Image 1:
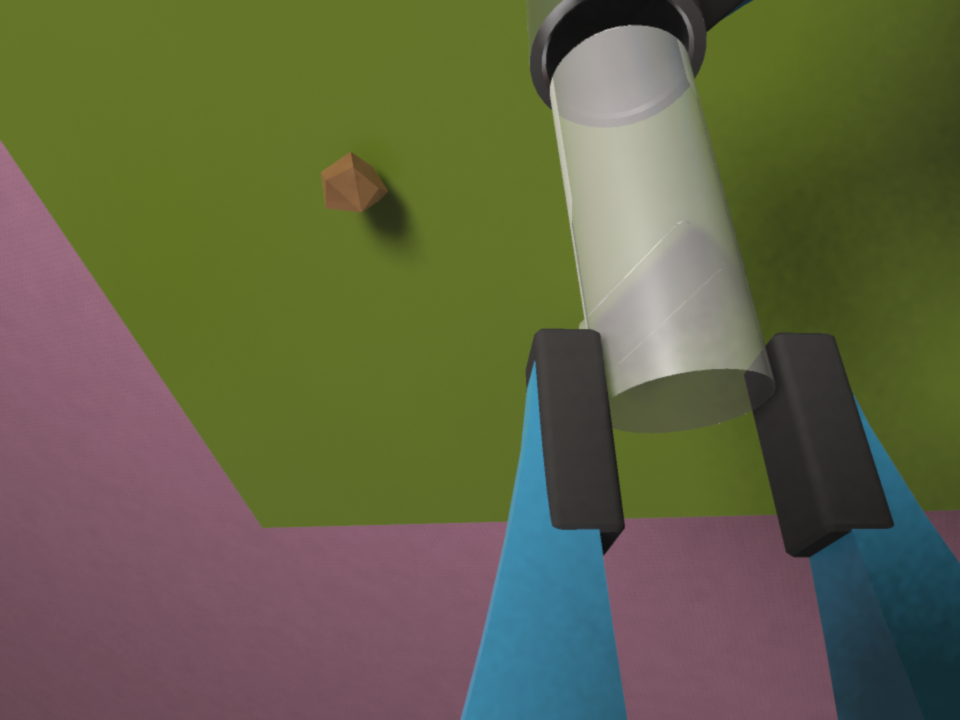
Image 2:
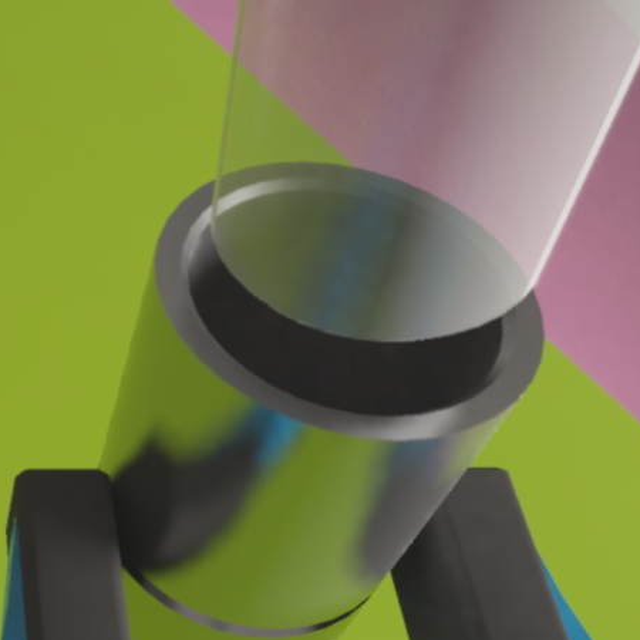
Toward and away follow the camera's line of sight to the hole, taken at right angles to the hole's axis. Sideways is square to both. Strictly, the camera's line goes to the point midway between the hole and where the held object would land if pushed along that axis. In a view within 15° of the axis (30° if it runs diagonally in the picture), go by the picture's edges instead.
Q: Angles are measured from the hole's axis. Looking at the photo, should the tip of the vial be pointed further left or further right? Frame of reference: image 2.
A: It should be pointed further left.
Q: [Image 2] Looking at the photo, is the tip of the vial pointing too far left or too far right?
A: It's pointing too far right.
